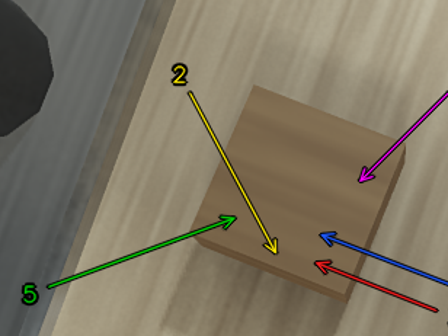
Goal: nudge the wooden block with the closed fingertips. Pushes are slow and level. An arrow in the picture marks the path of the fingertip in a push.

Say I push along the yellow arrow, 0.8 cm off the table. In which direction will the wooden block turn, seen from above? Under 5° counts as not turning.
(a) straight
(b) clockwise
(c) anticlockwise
c
